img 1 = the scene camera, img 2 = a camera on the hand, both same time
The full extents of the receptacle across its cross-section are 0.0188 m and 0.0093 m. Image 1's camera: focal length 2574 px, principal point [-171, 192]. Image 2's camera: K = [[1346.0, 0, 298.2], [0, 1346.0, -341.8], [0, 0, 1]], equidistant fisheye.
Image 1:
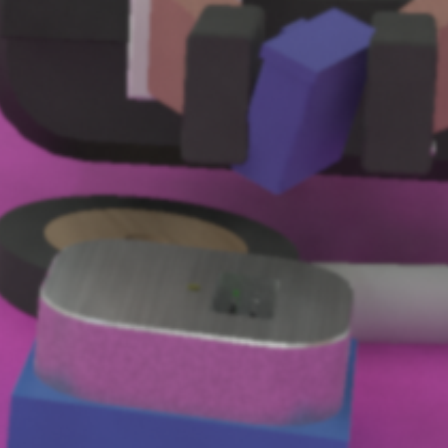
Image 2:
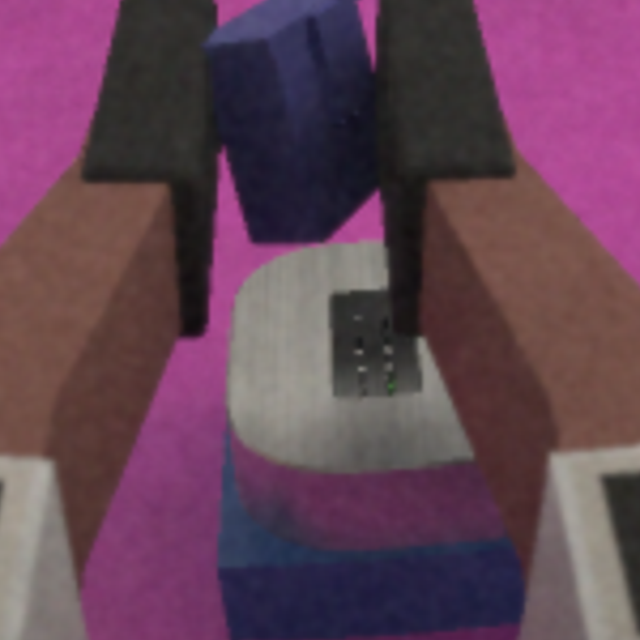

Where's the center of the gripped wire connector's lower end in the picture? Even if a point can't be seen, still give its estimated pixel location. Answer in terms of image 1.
[285, 164]
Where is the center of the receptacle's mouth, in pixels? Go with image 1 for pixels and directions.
[244, 295]
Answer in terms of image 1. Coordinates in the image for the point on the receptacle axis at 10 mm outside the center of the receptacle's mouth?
[252, 230]
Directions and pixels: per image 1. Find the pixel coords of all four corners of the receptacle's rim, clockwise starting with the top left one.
[217, 271], [280, 279], [273, 320], [207, 311]
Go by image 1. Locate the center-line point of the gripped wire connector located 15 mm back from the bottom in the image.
[314, 75]
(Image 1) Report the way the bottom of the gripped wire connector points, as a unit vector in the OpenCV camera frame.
[-0.18, 0.83, 0.52]
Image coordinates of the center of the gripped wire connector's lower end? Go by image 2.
[328, 206]
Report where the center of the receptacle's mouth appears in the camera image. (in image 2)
[373, 340]
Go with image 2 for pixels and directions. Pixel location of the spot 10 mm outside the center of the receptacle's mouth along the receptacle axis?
[369, 268]
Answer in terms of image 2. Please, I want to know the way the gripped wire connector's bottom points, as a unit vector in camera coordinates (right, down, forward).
[0.24, 0.97, -0.05]
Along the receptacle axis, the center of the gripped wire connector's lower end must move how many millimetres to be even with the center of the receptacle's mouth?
19.8 mm
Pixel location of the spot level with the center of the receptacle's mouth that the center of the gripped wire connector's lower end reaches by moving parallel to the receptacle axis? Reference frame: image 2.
[340, 356]
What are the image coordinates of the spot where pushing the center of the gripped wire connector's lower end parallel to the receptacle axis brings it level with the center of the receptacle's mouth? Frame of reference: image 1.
[271, 293]
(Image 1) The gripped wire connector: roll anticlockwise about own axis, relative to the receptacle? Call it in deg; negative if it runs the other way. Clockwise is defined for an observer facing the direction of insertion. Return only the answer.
-26.4
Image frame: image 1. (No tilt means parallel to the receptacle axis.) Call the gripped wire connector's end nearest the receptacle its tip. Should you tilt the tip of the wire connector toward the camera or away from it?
toward
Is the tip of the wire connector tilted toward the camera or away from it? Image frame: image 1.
away
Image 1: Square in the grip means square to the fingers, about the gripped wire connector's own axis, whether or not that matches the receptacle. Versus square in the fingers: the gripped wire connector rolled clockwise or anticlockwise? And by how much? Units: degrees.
28.5 degrees clockwise
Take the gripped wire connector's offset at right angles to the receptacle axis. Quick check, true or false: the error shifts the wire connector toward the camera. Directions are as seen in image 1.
False
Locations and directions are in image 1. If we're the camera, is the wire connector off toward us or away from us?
away from us
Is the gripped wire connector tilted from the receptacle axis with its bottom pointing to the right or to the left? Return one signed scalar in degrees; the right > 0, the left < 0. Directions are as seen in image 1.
-9.8
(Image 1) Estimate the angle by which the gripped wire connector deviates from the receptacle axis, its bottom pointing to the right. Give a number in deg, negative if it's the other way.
-9.8
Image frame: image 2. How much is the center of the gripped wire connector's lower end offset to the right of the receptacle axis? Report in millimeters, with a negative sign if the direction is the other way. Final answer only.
-3.7
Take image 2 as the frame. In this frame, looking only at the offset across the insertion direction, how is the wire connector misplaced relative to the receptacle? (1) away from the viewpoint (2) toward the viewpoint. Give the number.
2
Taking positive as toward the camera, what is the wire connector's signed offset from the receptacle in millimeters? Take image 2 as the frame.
+2.3 mm
